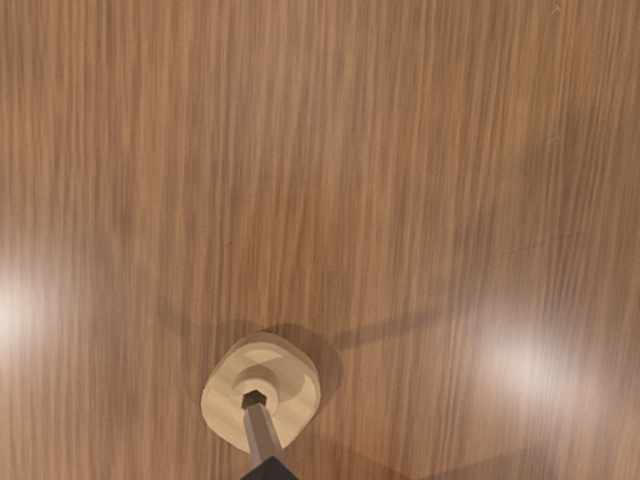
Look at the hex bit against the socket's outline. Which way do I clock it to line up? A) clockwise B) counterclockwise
B
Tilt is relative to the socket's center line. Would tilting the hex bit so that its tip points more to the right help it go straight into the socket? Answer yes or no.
yes
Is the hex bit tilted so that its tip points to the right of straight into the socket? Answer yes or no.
no
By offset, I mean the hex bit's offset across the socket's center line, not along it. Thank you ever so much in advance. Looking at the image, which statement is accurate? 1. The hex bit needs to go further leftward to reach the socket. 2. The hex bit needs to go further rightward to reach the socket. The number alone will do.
1
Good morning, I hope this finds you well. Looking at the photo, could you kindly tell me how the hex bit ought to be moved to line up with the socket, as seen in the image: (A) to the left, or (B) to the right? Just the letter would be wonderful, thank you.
A
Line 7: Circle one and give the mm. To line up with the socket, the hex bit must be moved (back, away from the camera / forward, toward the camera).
Back, away from the camera, 1.3 mm
